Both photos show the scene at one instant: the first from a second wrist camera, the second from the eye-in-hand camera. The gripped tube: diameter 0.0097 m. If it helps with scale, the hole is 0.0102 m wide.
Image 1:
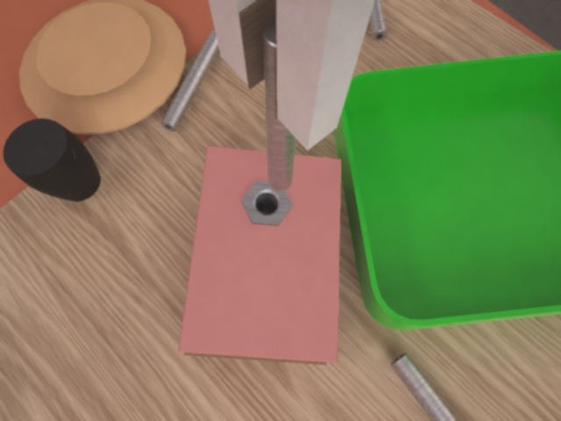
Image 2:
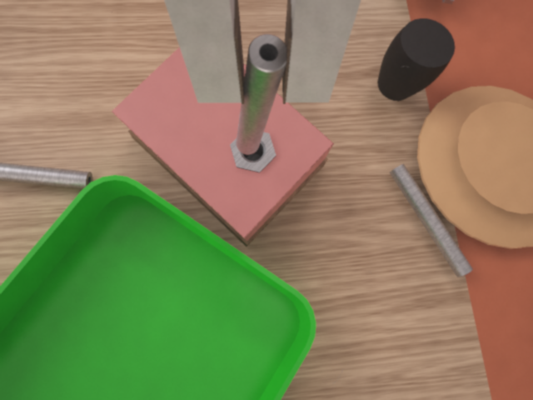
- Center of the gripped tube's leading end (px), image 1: (280, 179)
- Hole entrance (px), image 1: (267, 202)
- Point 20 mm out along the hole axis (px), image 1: (270, 184)
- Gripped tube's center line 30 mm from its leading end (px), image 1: (281, 135)
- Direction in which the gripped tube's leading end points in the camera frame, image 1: [-0.01, 0.41, 0.91]
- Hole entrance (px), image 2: (252, 149)
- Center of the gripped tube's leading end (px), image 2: (247, 143)
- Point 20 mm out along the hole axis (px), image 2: (251, 136)
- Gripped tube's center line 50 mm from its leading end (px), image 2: (259, 91)
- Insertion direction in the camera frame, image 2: [0.00, 0.15, 0.99]
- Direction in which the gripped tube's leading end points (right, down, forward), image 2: [-0.12, 0.16, 0.98]
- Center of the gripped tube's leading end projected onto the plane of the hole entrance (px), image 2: (249, 157)
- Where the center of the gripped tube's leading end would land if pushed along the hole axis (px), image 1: (275, 200)

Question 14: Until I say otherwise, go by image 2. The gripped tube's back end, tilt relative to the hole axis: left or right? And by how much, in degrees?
Right, 6°

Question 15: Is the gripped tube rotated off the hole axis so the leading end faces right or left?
Left

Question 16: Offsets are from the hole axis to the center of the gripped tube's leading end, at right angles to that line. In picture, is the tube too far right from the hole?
No

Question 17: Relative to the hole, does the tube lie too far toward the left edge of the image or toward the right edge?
It lies too far toward the left edge.

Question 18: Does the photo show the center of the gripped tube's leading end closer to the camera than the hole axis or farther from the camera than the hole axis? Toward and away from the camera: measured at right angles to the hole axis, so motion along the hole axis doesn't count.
Closer

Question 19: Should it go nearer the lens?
No
